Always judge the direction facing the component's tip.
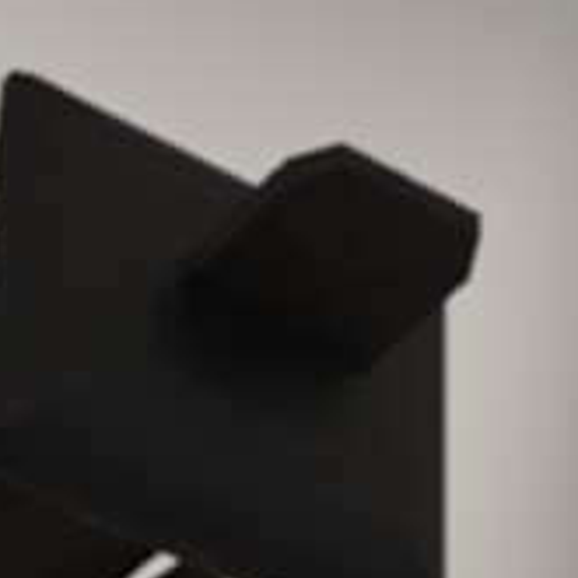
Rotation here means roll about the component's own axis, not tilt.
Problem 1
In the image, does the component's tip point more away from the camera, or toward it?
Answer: Toward

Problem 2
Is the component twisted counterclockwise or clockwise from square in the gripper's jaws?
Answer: Counterclockwise

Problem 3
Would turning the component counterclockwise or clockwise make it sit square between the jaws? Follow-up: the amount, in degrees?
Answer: Clockwise, 19°
